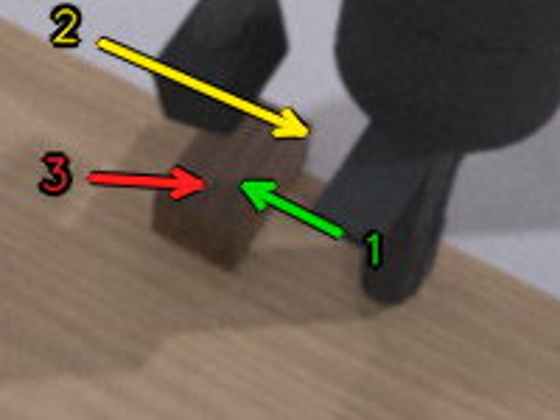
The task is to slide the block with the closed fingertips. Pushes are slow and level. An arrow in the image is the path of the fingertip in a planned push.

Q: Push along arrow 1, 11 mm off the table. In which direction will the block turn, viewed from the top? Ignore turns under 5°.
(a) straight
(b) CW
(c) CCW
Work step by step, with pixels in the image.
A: The push goes from (338, 232) to (246, 186).
In the image, it goes mostly left.
The center of mass is at (232, 177).
The push's line passes through the center of mass.
Pushing left, through the center of mass, slides it with almost no turn.
Answer: a
